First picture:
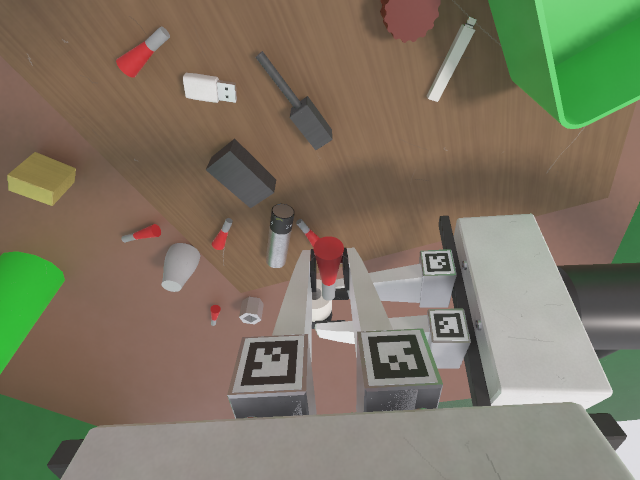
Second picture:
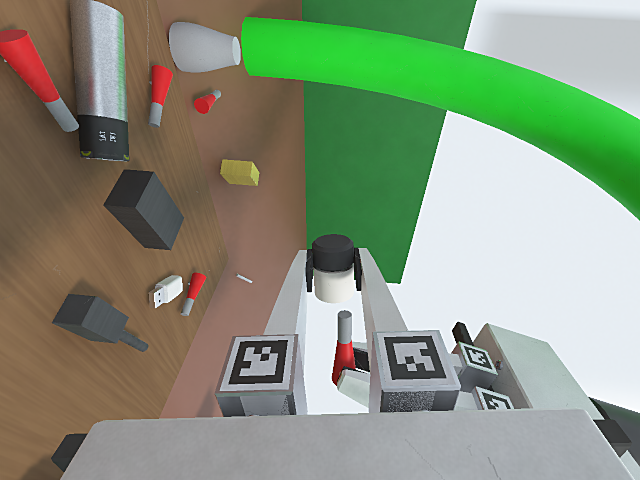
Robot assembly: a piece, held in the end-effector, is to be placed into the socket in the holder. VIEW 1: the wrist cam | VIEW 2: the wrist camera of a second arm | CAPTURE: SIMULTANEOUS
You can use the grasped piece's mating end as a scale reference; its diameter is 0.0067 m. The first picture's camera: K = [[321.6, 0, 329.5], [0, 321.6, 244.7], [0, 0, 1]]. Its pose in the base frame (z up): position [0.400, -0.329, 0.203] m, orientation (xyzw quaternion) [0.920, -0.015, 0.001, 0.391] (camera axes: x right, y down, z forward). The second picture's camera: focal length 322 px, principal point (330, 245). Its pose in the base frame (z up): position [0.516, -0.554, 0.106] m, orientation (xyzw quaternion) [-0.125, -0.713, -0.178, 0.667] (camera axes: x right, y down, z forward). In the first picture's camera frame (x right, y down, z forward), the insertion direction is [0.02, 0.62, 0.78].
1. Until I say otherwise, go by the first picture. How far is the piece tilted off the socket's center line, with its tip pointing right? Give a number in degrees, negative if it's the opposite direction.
-1
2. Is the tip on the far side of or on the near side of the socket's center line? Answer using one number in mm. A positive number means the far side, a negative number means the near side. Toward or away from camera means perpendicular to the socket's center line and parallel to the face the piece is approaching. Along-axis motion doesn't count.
-5.6
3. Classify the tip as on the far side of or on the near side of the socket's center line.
near side
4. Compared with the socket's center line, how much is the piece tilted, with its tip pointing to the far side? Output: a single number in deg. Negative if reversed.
-1
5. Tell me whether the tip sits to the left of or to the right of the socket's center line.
right
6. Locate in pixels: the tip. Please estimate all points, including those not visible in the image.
(328, 295)
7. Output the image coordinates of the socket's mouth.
(314, 293)
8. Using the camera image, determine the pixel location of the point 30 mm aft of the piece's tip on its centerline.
(328, 259)
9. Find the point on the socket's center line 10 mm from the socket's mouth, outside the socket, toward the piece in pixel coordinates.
(313, 283)
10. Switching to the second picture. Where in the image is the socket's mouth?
(334, 292)
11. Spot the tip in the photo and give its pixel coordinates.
(344, 314)
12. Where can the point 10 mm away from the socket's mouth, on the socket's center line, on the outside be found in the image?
(334, 309)
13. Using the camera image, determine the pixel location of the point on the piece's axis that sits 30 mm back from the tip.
(344, 365)
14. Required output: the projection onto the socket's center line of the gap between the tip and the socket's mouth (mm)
6.9 mm
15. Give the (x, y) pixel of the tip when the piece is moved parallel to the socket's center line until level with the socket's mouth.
(344, 301)
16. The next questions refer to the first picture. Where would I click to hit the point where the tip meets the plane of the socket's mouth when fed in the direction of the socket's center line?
(328, 301)
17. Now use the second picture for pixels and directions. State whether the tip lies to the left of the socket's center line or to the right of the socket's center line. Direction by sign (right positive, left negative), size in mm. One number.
4.6
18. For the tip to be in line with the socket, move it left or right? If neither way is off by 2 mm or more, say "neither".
left
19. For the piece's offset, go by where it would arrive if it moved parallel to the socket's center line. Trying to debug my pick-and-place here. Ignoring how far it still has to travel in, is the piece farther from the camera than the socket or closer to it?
Closer
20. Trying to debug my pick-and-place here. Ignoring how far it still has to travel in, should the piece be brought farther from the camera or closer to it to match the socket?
Farther
